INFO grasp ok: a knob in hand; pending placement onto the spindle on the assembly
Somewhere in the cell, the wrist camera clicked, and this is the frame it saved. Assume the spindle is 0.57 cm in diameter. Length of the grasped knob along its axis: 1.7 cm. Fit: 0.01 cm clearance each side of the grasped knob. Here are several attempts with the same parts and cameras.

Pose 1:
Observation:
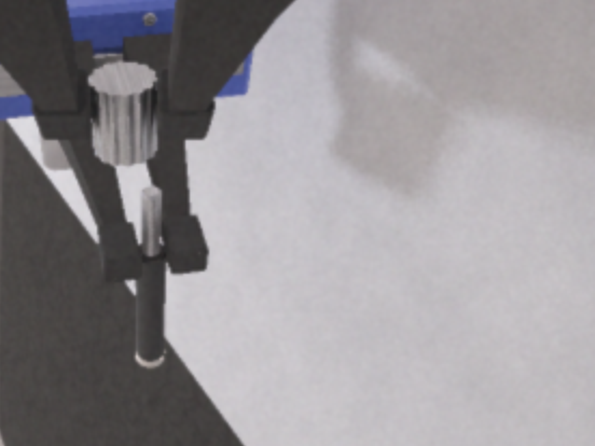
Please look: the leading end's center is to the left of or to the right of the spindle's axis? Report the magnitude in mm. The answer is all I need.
6.3 mm left
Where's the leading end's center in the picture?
[125, 147]
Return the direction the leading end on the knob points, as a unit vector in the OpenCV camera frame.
[0.03, 0.75, 0.66]
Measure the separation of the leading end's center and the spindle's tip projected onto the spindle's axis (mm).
27.8

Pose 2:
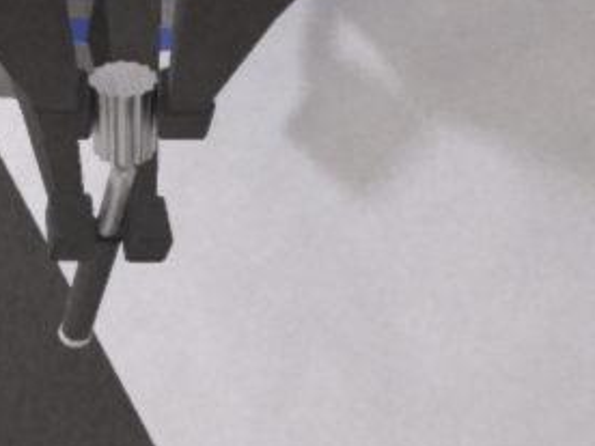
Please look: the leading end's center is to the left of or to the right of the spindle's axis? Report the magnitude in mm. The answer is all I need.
1.2 mm left
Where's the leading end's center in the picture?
[124, 147]
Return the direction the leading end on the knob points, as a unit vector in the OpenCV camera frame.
[0.01, 0.73, 0.68]
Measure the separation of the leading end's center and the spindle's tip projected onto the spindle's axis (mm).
5.4

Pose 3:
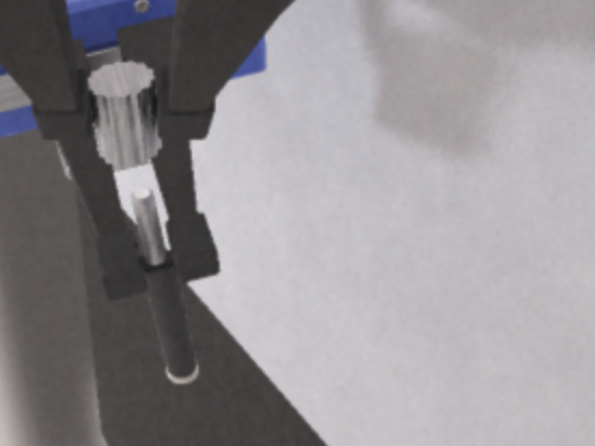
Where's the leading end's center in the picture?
[130, 147]
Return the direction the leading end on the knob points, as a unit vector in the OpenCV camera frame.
[0.12, 0.73, 0.67]
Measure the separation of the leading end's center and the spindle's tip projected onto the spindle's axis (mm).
15.6

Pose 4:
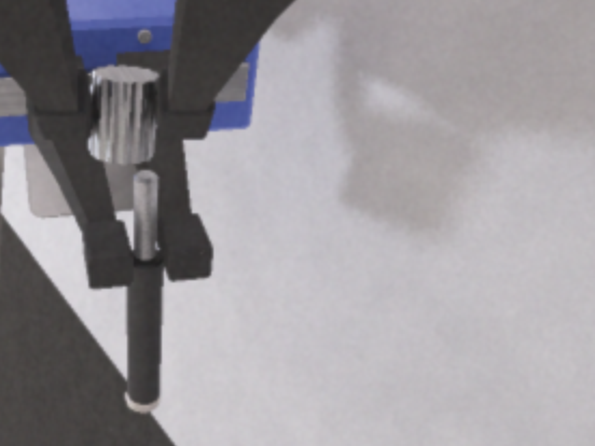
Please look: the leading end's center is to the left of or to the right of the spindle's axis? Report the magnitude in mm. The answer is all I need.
5.5 mm left
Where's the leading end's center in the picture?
[121, 152]
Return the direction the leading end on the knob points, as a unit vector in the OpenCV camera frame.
[-0.06, 0.90, 0.44]
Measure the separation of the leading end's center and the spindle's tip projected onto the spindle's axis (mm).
7.3

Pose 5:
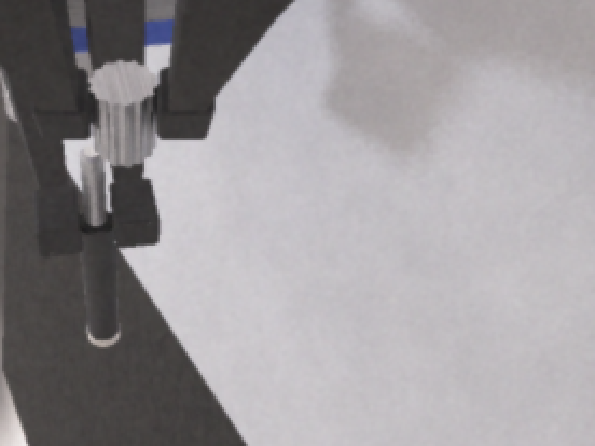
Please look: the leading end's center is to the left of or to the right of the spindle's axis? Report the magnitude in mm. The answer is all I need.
7.7 mm right
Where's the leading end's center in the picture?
[125, 143]
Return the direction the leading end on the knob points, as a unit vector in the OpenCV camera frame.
[0.02, 0.63, 0.77]
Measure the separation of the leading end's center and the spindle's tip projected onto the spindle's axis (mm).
3.0

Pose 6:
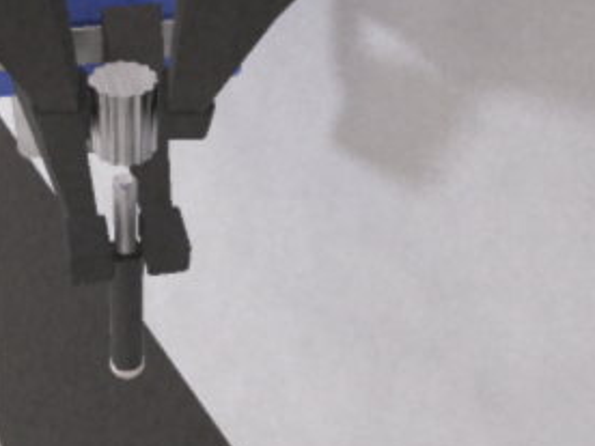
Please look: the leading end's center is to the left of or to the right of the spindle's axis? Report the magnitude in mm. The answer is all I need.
0.0 mm
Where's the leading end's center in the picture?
[124, 147]
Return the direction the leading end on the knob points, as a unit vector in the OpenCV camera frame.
[0.01, 0.73, 0.68]
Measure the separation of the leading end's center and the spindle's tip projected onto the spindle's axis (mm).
9.0

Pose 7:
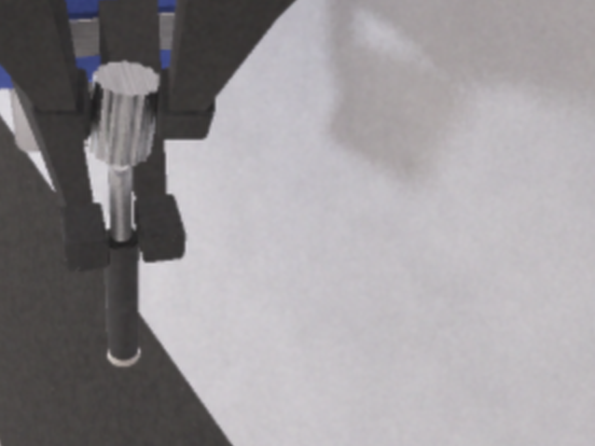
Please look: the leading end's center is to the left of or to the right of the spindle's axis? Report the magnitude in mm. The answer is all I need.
0.1 mm left
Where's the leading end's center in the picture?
[119, 147]
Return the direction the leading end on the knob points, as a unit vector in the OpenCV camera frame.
[-0.11, 0.76, 0.65]
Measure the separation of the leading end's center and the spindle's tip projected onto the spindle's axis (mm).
7.8

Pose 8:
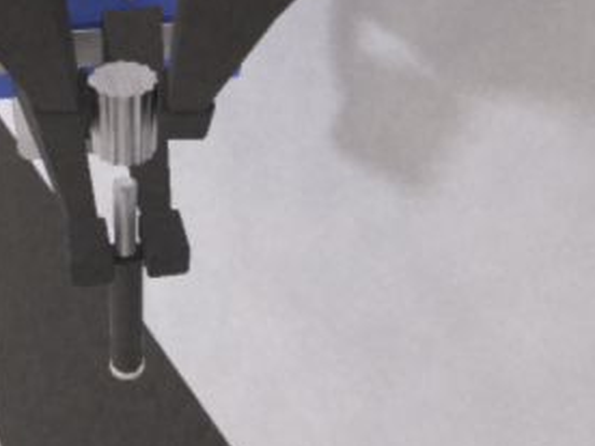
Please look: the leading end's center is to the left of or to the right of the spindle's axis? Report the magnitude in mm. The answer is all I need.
0.0 mm
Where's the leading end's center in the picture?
[124, 147]
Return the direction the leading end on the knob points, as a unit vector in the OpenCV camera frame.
[0.01, 0.73, 0.68]
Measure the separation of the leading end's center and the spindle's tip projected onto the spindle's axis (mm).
10.0
